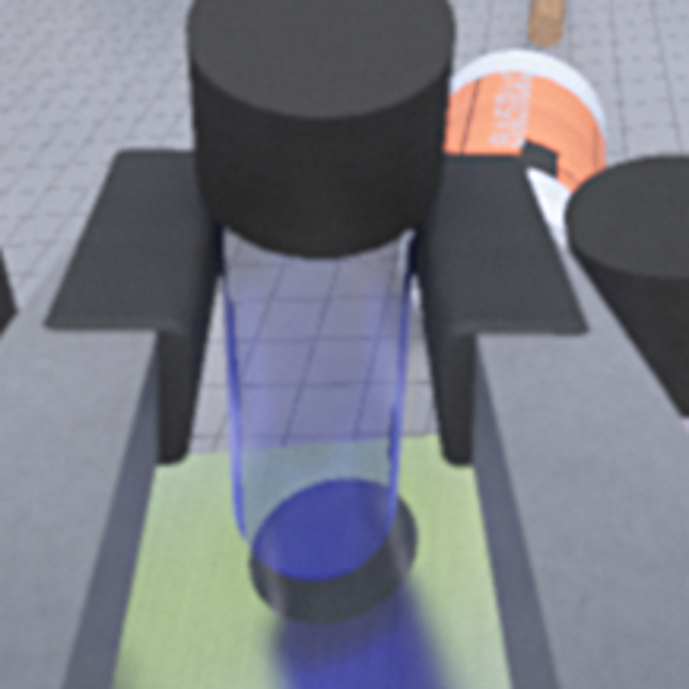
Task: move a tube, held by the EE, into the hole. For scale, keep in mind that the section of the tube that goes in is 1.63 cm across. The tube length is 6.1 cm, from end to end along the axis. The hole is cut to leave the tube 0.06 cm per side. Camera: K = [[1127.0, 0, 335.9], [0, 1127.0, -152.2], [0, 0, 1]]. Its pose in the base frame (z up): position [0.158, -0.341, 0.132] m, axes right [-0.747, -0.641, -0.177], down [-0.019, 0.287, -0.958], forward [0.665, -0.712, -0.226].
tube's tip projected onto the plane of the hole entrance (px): (326, 550)
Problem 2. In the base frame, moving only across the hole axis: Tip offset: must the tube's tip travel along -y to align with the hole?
yes
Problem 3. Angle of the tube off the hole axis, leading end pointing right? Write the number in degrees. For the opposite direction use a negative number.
-7
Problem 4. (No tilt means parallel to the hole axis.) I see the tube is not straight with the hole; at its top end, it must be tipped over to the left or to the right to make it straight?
It must be tipped to the left.
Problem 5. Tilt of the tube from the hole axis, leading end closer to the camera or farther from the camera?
farther
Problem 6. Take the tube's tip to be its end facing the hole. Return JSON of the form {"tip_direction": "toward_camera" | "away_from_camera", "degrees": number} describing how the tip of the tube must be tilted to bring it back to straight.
{"tip_direction": "toward_camera", "degrees": 19}
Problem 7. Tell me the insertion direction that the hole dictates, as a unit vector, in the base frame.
[0.00, 0.00, -1.00]
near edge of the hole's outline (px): (349, 619)
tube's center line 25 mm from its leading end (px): (316, 336)
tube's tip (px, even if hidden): (314, 497)
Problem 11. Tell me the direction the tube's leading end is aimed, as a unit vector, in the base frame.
[0.33, -0.10, -0.94]
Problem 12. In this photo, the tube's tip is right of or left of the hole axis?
left
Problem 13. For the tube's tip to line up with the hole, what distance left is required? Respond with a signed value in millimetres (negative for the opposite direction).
-0.8
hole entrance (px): (333, 545)
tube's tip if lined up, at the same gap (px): (321, 493)
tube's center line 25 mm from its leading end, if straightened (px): (266, 279)
